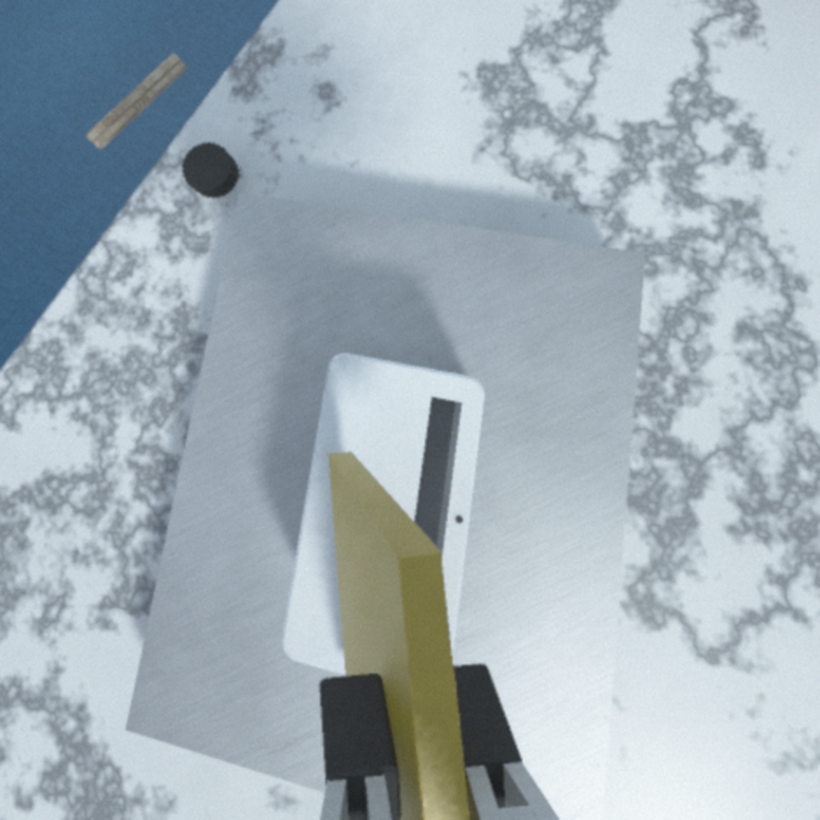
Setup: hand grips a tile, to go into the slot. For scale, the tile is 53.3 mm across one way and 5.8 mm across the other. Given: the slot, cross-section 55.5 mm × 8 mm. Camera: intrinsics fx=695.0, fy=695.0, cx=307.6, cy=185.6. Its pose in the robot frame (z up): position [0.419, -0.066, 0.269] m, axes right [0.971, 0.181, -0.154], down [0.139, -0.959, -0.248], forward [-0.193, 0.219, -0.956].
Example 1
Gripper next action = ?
Swing the tile's rear end 14° left and 2° toward the top of the picture, pivoting on its tip. Twist it 15° clockwise, as seen from its rear end. Move the tile 1.98 cm right and 1.13 cm toward the top of the picture. Then guide it straight in.
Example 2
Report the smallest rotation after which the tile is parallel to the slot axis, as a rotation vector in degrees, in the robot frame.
[0, -14, 0]
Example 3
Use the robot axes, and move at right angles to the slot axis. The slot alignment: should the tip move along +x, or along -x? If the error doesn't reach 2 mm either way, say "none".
+x
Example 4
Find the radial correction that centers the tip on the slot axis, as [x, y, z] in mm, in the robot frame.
[17.4, 14.8, 0.0]
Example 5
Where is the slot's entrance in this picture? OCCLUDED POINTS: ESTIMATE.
[431, 513]
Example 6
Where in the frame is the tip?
[349, 570]
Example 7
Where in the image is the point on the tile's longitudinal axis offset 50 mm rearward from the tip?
[391, 669]
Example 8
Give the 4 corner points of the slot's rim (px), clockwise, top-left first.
[431, 396], [462, 402], [431, 639], [398, 630]
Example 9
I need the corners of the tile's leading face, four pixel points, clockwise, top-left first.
[327, 453], [351, 451], [371, 696], [347, 699]
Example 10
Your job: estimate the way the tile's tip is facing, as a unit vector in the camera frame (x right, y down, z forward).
[-0.08, 0.21, 0.97]
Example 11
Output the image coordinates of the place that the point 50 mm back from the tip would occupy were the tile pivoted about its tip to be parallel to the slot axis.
[320, 654]
